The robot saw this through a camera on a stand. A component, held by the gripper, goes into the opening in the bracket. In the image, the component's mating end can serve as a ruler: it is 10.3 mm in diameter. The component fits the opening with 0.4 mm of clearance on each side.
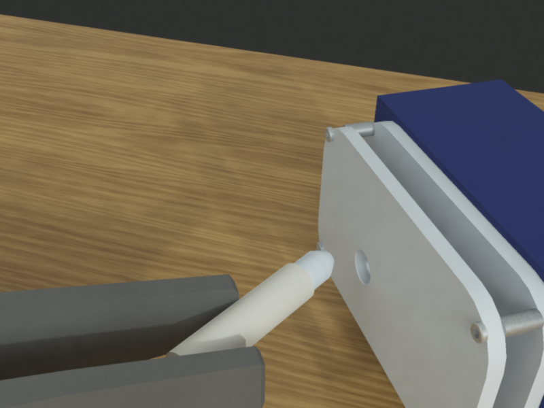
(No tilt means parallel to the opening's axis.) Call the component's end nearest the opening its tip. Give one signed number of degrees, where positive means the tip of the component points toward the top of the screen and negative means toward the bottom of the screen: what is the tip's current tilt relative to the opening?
21
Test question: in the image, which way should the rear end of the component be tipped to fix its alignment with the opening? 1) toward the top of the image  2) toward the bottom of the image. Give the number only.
1
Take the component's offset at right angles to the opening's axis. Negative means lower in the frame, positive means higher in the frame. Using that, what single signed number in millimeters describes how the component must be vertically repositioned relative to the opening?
-4.8 mm
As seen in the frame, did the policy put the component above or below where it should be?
Above
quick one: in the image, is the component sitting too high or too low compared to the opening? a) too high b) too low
a
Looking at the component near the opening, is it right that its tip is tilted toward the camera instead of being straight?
No
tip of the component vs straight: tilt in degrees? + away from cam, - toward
+25°
